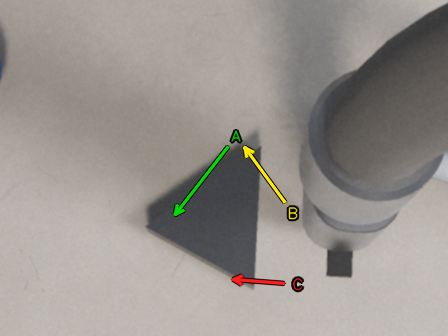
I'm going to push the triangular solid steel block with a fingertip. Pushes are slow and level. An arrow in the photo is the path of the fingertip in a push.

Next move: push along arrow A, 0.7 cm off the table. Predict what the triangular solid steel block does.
It slides, and turns counterclockwise by about 10° (seen from above).

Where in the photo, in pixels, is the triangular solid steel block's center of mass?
(220, 222)

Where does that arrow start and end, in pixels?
From (227, 147) to (175, 214)
